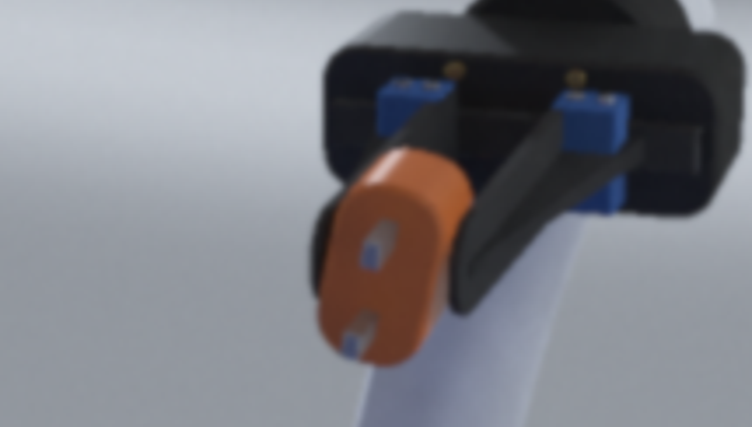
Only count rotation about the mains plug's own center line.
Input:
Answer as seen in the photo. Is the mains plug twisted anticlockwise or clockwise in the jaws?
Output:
clockwise
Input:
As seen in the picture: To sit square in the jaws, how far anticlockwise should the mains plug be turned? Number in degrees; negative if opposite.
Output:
12.3
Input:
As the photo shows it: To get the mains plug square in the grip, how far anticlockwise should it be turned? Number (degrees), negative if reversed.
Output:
12.3
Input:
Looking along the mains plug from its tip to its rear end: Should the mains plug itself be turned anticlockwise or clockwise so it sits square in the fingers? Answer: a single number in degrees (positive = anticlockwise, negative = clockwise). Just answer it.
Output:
12.3
